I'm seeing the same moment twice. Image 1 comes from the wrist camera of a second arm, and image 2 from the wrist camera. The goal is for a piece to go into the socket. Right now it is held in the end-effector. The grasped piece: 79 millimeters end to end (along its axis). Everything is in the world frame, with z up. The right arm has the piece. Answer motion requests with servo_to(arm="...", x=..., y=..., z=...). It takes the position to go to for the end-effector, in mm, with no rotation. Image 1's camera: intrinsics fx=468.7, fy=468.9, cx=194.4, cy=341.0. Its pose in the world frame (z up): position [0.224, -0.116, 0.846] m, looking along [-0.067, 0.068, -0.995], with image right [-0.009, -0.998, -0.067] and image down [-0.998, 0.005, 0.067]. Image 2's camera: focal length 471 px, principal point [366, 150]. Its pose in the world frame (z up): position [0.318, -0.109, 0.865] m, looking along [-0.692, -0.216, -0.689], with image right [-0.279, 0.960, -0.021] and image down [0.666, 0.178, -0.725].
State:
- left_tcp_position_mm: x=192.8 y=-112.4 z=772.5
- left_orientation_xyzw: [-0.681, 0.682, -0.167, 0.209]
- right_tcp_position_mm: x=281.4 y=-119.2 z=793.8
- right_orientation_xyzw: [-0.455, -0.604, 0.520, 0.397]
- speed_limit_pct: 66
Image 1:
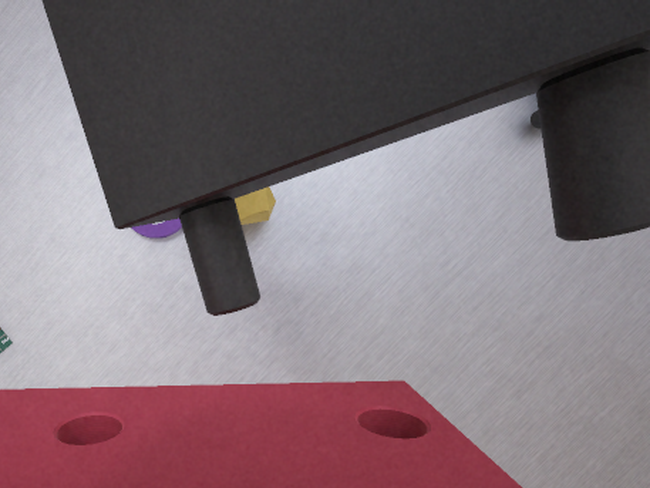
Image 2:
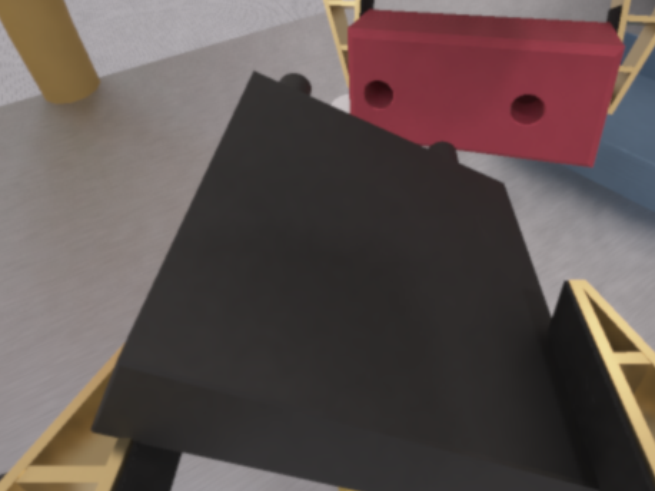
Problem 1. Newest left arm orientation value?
[-0.681, 0.682, -0.167, 0.209]

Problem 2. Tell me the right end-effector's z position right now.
793.8

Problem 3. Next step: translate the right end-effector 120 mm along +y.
servo_to(arm="right", x=281.4, y=0.8, z=793.8)
